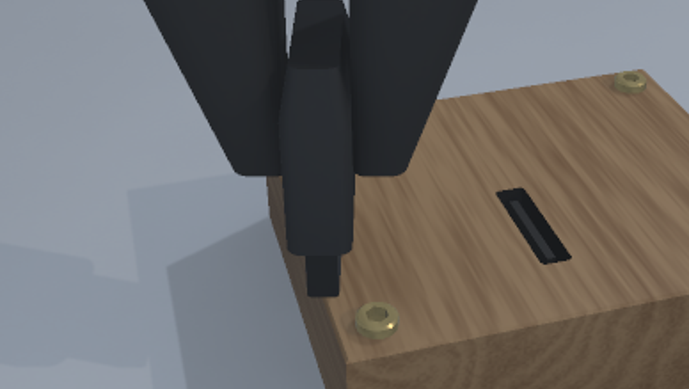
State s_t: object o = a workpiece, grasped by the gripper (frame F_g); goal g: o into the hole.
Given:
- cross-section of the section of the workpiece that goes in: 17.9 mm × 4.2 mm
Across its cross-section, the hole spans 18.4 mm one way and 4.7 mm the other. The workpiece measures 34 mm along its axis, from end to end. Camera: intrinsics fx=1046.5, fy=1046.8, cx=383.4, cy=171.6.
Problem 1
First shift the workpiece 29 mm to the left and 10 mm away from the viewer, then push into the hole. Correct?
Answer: Not yet. That move goes the wrong way. Turn the workpiece 16° anticlockwise, as seen from its upper end. Shift the workpiece 29 mm to the right and 10 mm away from the viewer. Then slide it straight in.
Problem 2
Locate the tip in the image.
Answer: (326, 254)
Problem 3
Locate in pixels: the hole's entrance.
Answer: (532, 224)
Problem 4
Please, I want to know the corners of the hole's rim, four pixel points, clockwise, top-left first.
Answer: (494, 191), (523, 186), (573, 259), (541, 265)
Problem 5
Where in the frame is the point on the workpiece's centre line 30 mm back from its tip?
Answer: (318, 62)
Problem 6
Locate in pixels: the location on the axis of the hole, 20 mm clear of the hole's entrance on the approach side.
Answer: (542, 103)
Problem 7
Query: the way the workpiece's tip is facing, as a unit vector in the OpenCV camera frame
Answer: [0.00, 0.82, 0.58]
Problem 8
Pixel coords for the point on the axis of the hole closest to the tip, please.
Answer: (532, 215)
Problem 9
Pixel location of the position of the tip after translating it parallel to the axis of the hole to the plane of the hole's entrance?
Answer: (326, 263)
